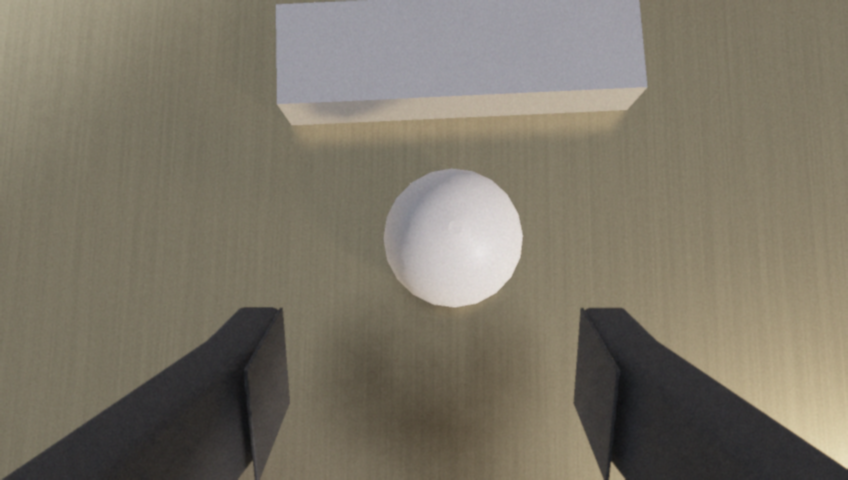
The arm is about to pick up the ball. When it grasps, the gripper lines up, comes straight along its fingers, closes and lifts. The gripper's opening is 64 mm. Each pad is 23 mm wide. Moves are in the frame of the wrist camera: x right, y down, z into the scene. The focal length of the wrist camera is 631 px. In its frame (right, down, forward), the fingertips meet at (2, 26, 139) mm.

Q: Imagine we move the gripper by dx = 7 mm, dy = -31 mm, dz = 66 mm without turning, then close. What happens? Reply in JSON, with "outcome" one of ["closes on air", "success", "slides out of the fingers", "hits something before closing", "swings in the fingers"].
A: {"outcome": "success"}

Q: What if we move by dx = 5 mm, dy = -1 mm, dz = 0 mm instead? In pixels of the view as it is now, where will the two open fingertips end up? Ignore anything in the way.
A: (307, 350) and (597, 350)

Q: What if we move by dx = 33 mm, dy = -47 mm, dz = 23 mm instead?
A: (433, 156) and (682, 155)

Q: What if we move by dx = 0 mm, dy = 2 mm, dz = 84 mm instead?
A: (338, 316) and (519, 317)

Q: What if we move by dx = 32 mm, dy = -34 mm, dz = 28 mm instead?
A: (428, 209) and (669, 209)

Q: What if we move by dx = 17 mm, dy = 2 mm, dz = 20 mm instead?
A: (371, 347) and (624, 347)

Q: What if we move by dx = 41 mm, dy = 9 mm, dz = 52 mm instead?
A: (459, 354) and (670, 354)
